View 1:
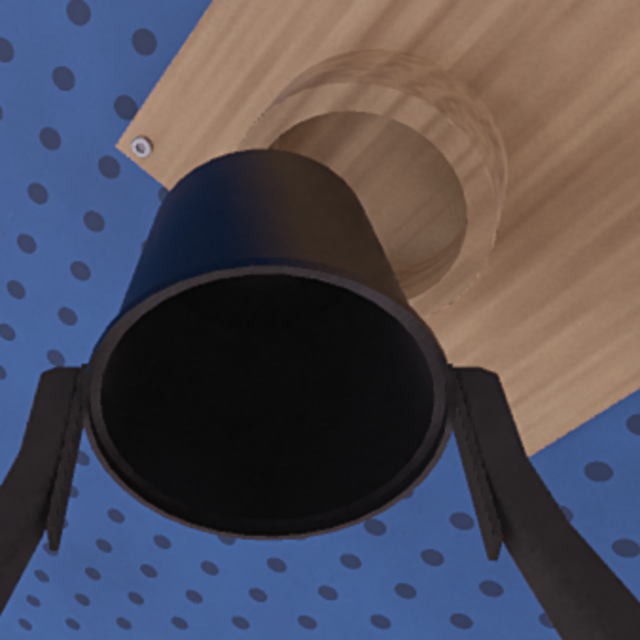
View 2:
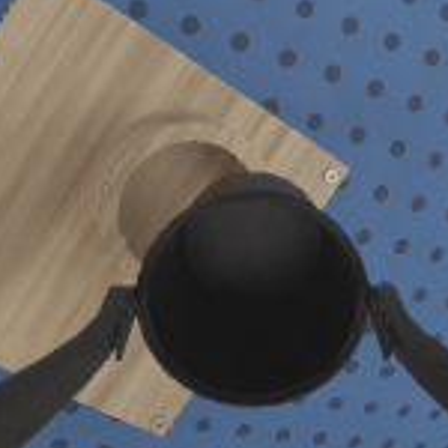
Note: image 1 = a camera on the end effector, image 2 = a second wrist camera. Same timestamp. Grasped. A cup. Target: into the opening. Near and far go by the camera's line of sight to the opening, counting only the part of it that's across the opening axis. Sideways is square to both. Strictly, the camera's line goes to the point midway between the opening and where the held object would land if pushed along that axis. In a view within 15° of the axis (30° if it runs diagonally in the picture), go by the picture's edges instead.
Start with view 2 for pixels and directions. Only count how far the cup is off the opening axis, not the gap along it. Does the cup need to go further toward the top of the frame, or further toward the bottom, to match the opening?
Further toward the top

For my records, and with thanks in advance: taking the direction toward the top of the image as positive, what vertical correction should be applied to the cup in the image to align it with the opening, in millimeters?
+2.4 mm

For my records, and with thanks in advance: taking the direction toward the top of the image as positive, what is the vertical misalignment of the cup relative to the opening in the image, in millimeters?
-2.4 mm

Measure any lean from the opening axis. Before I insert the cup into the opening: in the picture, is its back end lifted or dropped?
Lifted

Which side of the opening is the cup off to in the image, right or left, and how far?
Right, 12.3 mm

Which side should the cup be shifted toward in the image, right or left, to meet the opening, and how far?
Left, 12.3 mm

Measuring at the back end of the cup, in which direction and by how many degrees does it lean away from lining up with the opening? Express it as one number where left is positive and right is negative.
+18.5°

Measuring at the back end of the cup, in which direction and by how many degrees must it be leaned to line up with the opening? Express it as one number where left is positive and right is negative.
-18.5°

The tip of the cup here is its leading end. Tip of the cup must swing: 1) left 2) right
1
